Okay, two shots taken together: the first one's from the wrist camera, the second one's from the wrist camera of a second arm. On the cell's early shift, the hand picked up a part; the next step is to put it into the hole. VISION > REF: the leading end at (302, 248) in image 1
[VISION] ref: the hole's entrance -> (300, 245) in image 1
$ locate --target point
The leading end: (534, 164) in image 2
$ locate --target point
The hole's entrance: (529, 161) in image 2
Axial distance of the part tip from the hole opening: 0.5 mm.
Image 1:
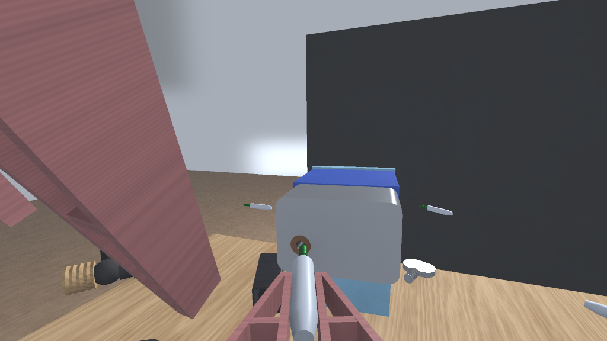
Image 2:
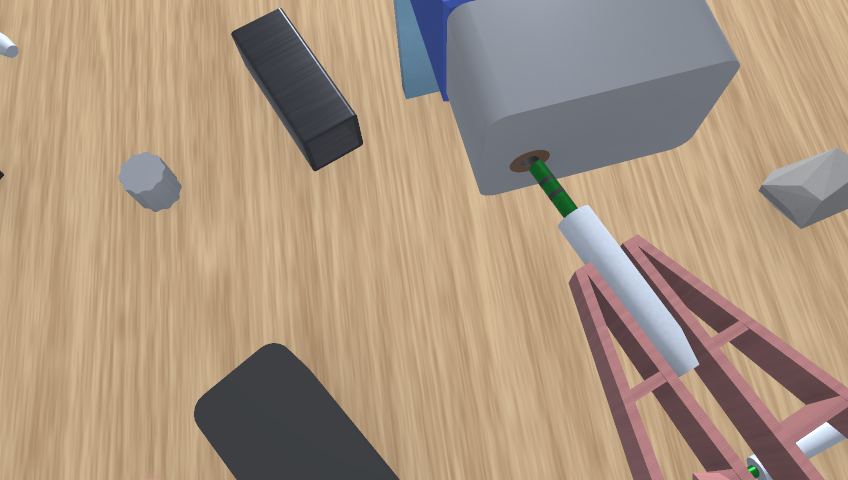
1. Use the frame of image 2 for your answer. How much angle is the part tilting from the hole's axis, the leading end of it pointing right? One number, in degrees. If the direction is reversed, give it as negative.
-15
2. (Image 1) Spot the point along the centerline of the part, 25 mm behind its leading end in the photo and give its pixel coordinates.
(303, 281)
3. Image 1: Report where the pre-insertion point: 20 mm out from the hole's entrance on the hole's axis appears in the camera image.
(285, 269)
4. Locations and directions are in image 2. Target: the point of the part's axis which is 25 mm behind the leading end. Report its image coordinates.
(605, 260)
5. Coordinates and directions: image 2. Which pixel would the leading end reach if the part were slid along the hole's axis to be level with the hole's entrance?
(534, 162)
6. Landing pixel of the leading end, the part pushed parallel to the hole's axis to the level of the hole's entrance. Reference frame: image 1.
(303, 247)
